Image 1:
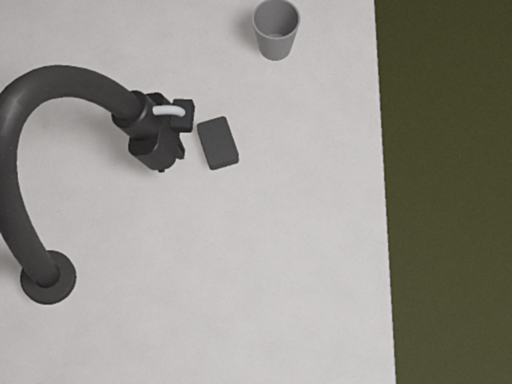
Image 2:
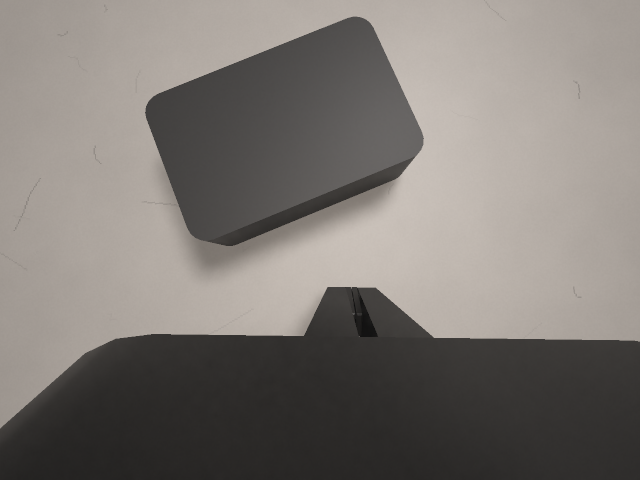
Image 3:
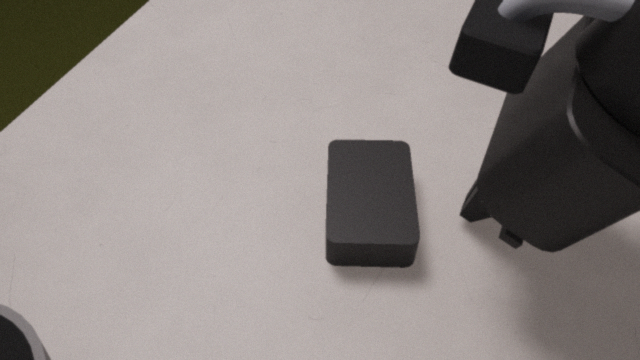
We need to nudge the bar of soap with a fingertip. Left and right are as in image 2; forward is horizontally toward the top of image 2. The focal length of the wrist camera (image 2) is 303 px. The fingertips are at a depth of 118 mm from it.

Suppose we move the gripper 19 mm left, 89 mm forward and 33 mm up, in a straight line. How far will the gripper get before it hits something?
About 33 mm

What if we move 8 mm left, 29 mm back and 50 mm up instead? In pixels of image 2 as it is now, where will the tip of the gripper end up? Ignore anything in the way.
[334, 454]

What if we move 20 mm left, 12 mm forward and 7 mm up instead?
[298, 266]

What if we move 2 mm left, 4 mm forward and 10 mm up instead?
[347, 287]

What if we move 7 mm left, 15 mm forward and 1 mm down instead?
[332, 258]
